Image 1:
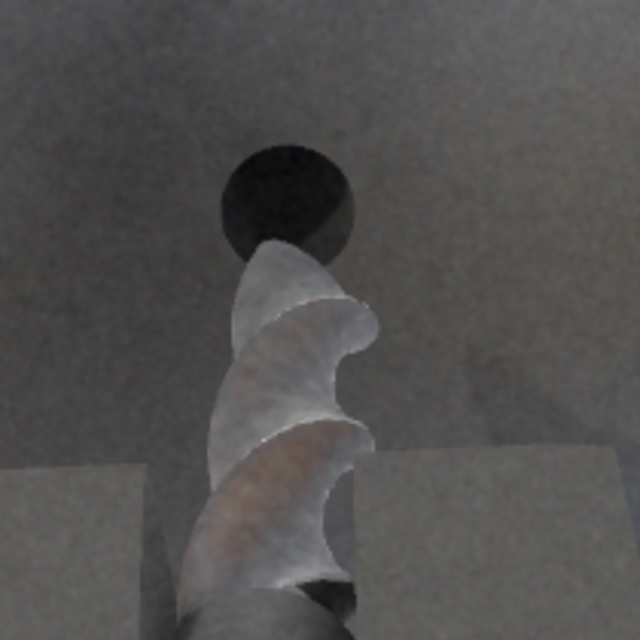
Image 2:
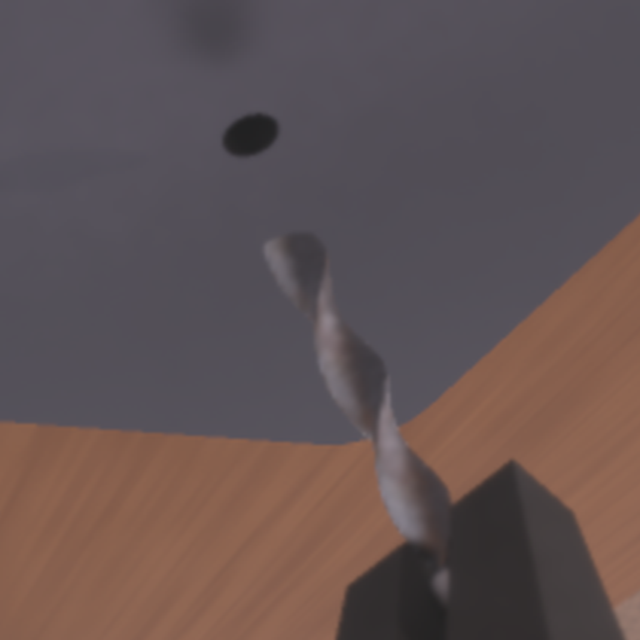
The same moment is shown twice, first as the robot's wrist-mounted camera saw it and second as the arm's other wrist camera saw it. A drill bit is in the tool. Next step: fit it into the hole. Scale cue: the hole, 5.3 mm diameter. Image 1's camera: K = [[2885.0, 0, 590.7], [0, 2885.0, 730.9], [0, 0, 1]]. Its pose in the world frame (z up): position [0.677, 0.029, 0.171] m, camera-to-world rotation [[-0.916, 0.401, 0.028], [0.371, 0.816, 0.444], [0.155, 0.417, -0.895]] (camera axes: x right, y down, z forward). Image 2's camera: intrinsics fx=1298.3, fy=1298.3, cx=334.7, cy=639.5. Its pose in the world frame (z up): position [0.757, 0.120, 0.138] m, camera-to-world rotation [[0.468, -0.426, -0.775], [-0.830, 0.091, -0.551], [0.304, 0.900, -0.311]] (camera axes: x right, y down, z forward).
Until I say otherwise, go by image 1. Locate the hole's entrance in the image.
(288, 211)
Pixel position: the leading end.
(308, 297)
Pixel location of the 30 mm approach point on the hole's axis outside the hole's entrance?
(349, 467)
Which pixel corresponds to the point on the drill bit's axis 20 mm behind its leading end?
(287, 485)
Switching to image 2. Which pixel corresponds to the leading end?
(290, 243)
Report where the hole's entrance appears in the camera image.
(250, 135)
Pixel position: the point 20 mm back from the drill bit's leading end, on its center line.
(381, 427)
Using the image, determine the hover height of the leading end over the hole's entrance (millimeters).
11.9
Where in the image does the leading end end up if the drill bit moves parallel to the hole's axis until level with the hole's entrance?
(250, 135)
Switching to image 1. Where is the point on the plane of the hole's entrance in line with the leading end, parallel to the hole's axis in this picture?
(288, 211)
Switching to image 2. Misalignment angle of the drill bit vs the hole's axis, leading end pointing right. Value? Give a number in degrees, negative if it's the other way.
-5
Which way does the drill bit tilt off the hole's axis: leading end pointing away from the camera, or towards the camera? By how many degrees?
2° away
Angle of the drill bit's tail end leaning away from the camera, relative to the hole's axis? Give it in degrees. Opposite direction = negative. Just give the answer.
-2
